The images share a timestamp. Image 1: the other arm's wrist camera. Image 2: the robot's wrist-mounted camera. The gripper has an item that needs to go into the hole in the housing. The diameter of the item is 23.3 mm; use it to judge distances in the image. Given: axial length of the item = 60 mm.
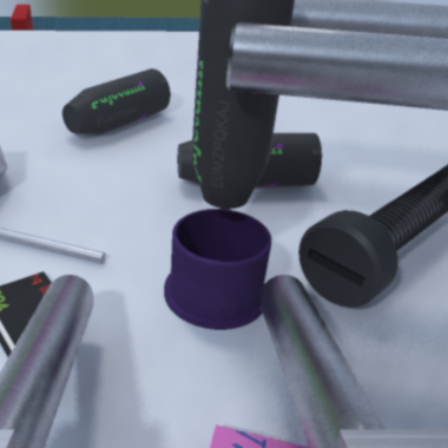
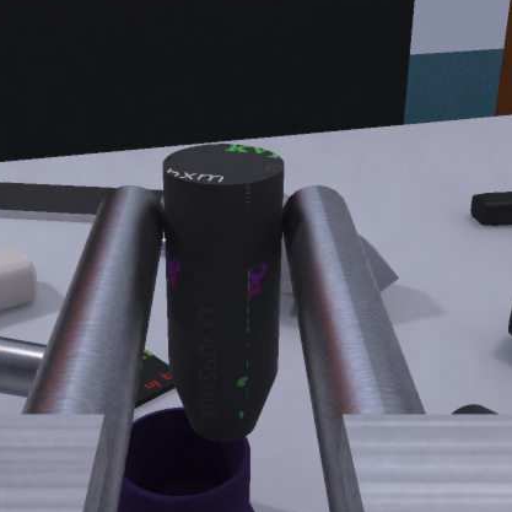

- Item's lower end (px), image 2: (223, 420)
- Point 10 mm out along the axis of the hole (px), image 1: (225, 206)
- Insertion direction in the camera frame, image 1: [-0.04, 0.77, 0.63]
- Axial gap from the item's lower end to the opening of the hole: 0.8 cm
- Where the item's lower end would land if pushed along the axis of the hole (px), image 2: (223, 448)
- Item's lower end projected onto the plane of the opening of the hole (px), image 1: (223, 217)
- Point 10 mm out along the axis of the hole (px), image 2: (179, 412)
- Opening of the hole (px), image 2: (180, 449)
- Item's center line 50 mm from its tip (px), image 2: (223, 211)
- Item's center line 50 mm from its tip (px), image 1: (244, 26)
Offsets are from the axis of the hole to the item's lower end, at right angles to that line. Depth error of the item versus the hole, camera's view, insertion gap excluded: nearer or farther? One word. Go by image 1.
farther
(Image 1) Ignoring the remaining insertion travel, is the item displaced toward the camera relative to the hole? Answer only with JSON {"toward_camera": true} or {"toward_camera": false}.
{"toward_camera": false}
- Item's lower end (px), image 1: (225, 197)
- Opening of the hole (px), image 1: (222, 234)
